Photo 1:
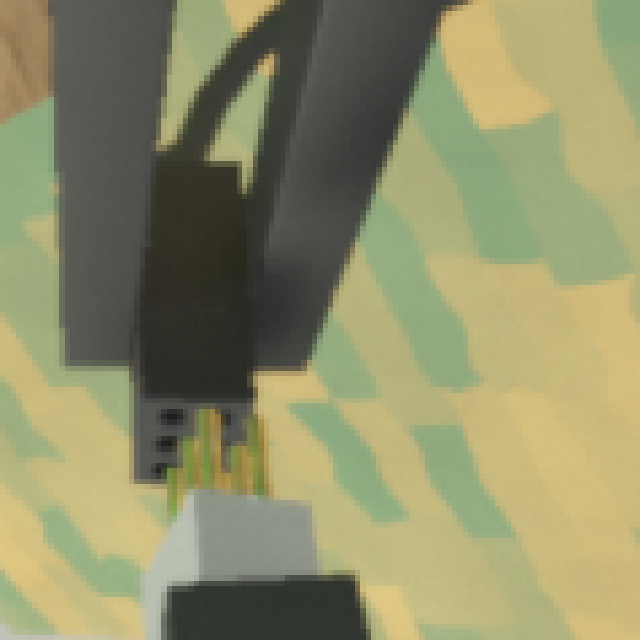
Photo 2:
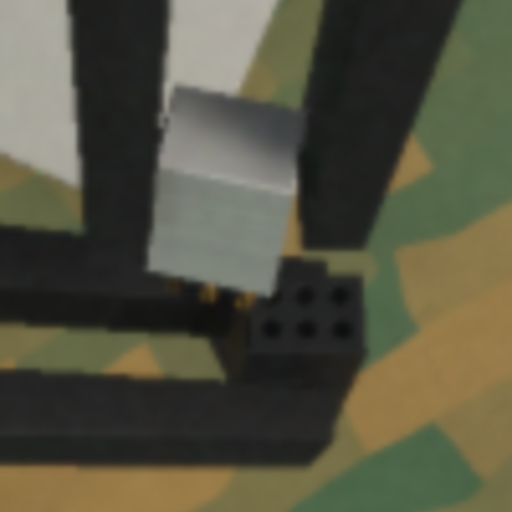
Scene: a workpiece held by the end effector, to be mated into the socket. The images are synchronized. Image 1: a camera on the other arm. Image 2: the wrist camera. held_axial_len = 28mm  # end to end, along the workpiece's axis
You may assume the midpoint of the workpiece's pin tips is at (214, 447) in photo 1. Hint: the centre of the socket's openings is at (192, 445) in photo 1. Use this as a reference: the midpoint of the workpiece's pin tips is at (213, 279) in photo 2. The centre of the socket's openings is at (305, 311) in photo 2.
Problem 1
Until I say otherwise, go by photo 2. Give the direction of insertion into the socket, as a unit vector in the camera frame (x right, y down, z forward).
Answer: [-0.04, 0.45, 0.89]
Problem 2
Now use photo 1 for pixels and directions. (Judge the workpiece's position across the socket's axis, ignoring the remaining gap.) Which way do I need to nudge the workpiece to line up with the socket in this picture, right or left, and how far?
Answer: Left, 2 mm
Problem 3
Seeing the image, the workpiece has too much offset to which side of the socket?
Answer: The right
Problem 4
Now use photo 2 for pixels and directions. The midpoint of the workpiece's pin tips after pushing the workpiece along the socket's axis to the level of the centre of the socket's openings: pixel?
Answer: (208, 305)
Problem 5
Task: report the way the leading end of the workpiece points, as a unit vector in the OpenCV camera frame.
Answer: [-0.03, 0.48, 0.88]
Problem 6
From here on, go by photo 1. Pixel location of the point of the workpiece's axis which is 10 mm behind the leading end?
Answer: (226, 572)
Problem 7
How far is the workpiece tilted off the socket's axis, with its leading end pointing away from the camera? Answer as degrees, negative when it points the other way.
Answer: 0.6
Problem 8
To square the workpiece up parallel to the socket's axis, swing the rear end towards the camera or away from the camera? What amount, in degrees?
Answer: 0.6° away
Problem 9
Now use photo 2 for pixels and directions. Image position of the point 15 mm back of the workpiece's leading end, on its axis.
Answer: (223, 208)
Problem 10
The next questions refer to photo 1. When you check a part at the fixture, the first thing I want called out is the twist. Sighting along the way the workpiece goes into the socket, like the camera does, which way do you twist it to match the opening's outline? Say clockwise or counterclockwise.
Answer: counterclockwise
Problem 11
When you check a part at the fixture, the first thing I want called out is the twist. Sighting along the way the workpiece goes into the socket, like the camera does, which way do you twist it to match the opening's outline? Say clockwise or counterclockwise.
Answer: counterclockwise
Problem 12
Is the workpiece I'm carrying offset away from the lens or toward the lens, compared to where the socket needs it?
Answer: It's offset toward the lens.
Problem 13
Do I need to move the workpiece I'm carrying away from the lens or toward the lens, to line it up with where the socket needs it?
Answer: I need to move it away from the lens.
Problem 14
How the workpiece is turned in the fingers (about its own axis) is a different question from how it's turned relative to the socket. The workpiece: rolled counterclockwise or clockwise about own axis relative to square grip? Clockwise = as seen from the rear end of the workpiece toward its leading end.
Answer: clockwise
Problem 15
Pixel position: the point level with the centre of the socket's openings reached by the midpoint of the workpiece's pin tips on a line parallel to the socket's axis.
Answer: (210, 369)
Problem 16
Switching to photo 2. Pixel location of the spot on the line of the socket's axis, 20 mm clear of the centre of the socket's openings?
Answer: (333, 228)
